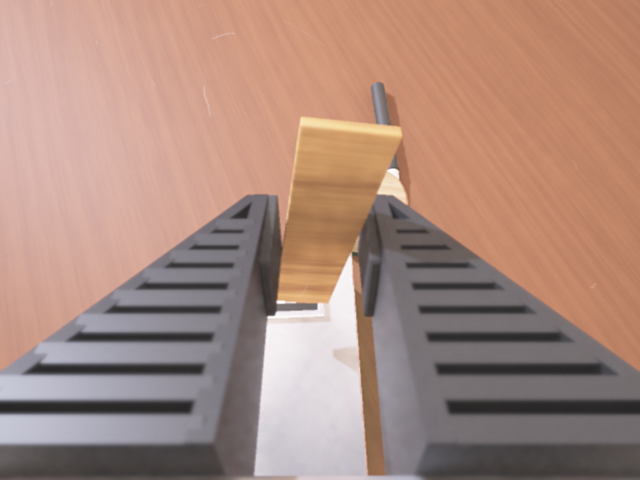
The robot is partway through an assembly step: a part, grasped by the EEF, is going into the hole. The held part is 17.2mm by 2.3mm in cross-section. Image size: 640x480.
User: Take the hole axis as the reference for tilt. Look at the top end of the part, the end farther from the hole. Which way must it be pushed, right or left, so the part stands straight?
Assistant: Left

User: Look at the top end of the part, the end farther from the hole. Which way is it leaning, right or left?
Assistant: Right

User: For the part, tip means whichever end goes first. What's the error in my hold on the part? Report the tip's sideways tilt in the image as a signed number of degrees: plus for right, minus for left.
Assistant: -9°

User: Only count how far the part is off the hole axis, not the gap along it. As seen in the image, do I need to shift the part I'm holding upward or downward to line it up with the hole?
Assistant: upward

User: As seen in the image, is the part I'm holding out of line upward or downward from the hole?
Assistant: downward

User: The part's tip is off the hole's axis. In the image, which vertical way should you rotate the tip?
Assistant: Up

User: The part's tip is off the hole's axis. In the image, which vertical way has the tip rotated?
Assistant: Down

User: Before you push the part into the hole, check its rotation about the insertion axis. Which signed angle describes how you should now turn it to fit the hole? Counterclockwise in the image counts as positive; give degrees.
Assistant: +2°

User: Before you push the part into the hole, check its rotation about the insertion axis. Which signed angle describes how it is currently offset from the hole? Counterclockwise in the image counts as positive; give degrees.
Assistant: -2°

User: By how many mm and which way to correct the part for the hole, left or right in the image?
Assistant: 4.0 mm left

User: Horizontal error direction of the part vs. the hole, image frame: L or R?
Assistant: R
